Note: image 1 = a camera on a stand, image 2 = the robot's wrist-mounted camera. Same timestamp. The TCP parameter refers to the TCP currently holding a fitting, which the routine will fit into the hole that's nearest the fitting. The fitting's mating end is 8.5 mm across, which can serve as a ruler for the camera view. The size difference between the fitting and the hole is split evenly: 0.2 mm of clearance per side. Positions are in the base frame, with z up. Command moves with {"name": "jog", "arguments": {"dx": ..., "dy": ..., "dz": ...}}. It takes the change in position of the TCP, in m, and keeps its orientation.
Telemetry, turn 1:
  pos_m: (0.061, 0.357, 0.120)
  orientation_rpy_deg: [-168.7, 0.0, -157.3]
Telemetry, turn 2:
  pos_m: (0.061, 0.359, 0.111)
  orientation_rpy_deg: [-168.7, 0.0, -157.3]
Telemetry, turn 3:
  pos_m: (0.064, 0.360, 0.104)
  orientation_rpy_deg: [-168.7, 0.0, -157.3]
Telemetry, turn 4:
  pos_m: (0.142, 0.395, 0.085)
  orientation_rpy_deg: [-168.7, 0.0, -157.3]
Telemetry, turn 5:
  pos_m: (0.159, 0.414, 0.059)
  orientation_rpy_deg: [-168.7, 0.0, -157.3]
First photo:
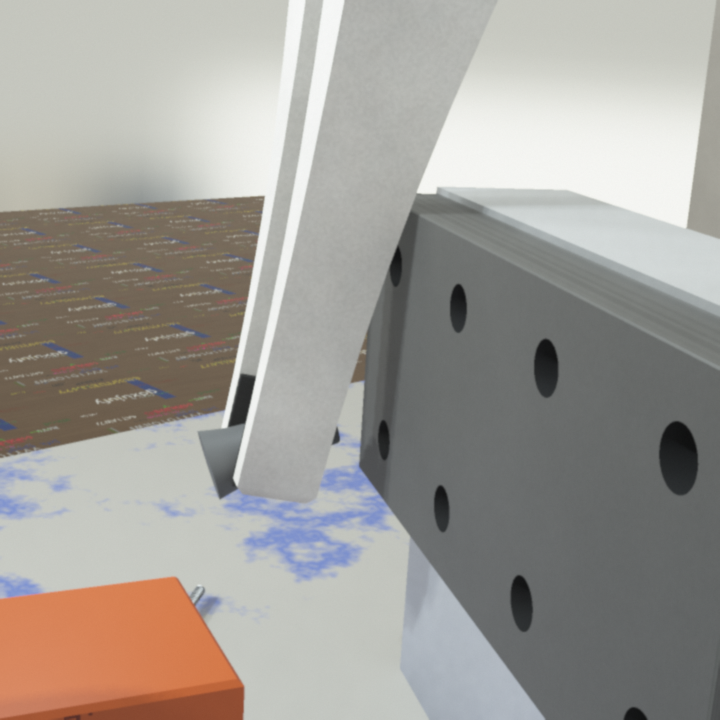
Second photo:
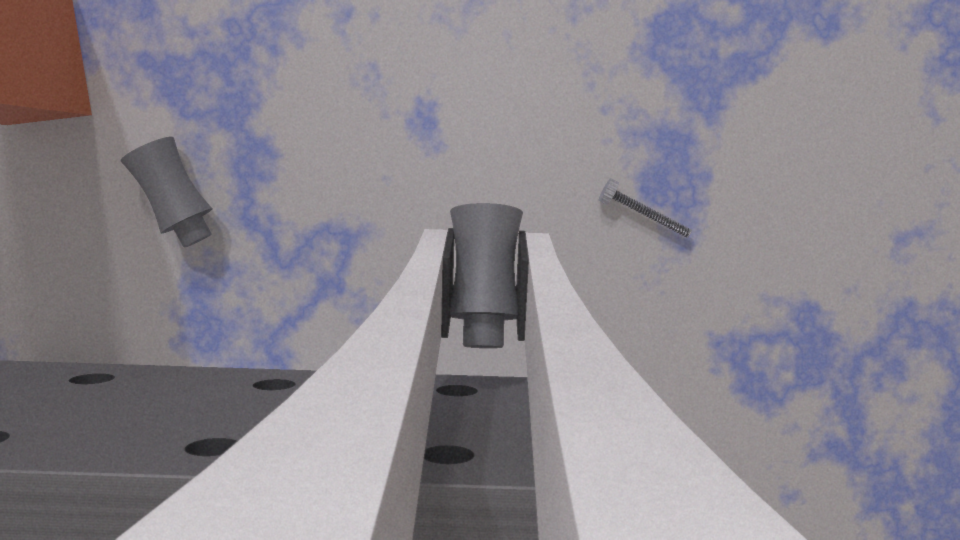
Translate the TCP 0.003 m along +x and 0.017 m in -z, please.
{"name": "jog", "arguments": {"dx": 0.003, "dy": 0.000, "dz": -0.017}}
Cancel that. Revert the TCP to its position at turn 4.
{"name": "jog", "arguments": {"dx": -0.017, "dy": -0.019, "dz": 0.026}}
